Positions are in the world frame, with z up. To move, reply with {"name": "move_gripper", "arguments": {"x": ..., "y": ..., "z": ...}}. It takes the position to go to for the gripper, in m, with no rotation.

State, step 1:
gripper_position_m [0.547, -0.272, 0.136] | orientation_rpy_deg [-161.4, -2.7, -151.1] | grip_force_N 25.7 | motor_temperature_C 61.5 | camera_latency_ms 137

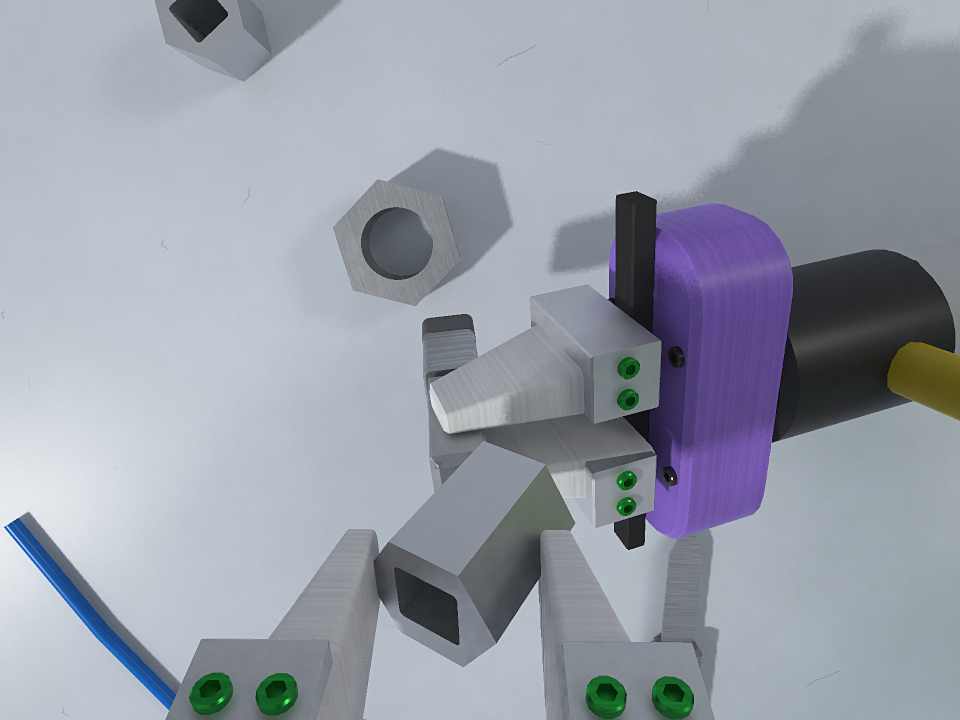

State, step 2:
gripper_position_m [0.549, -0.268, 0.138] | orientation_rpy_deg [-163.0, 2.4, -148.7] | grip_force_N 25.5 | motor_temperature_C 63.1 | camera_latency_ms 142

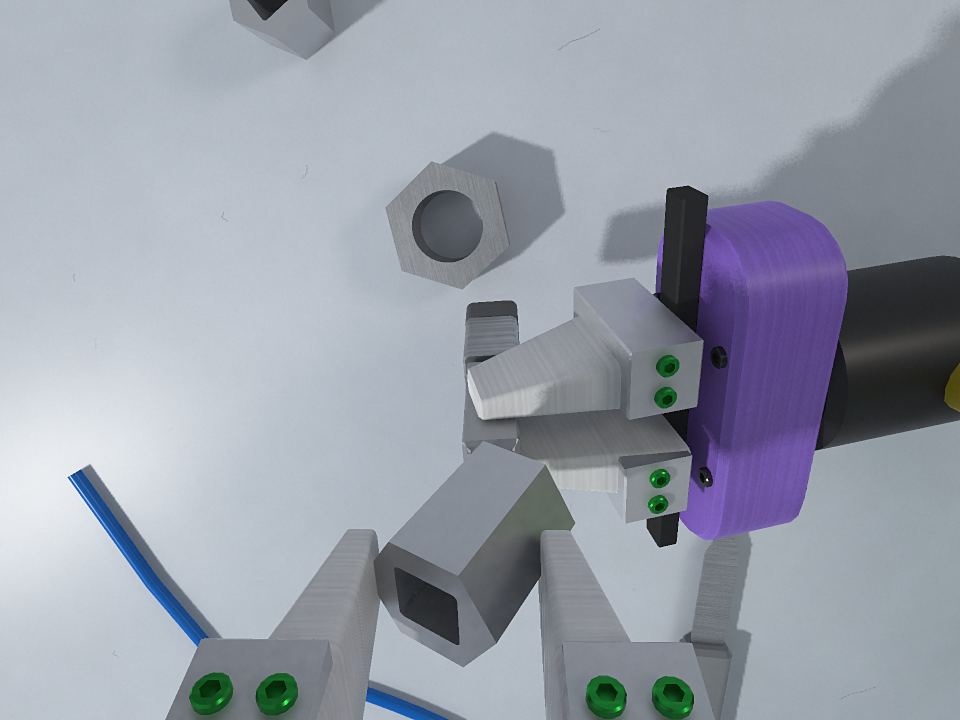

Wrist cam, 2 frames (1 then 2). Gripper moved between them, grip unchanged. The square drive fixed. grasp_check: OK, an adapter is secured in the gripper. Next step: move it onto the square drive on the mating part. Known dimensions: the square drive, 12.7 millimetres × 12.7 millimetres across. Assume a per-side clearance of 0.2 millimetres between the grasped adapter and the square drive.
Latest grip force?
25.5 N
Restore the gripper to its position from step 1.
{"name": "move_gripper", "arguments": {"x": 0.547, "y": -0.272, "z": 0.136}}
